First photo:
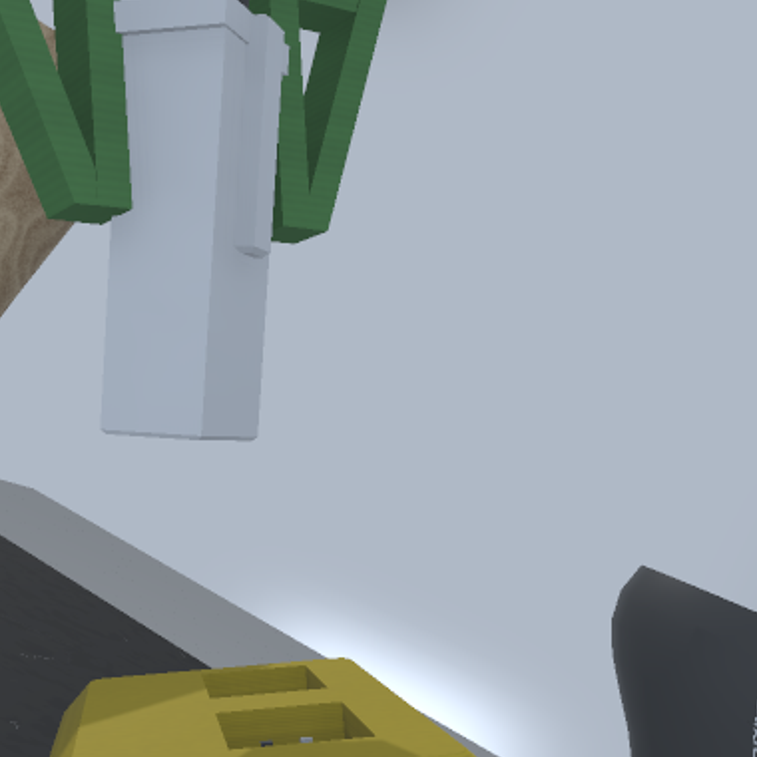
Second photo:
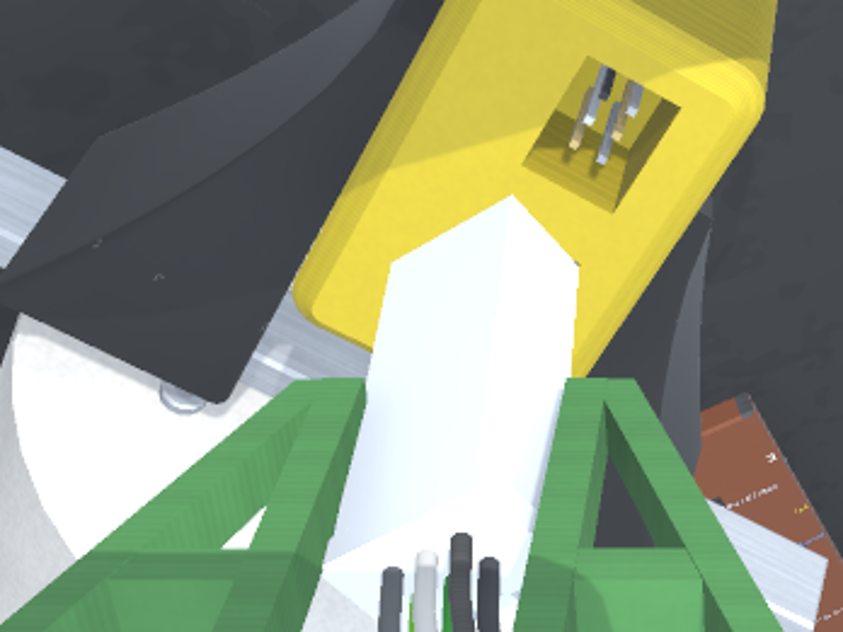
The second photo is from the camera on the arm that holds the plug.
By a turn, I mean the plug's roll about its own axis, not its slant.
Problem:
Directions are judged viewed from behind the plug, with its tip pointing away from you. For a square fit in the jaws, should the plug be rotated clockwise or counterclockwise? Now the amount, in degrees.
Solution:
clockwise, 32°
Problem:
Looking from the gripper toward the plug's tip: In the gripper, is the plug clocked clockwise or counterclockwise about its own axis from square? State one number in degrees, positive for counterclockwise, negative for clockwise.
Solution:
32
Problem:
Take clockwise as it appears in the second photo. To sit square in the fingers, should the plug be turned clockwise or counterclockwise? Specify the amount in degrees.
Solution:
clockwise, 32°
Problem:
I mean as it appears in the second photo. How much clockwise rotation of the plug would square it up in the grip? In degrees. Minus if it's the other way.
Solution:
32
